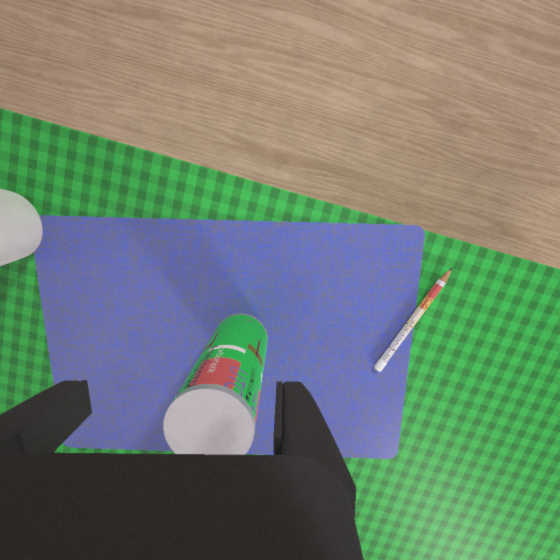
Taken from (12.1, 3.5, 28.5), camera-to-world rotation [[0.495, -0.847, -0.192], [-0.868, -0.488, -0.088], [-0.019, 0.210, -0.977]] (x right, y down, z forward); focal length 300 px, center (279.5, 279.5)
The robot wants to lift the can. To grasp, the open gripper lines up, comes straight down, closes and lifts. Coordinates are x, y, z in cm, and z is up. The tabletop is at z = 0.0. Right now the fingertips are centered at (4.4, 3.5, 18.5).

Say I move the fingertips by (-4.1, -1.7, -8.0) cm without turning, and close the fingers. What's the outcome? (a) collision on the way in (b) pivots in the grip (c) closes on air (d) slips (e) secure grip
e

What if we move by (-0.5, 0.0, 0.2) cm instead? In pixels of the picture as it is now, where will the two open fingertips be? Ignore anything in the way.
(82, 409) and (269, 411)

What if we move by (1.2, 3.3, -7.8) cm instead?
(129, 281) and (242, 281)

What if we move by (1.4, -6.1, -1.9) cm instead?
(254, 408) and (412, 409)

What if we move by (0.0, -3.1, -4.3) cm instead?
(198, 374) and (331, 375)
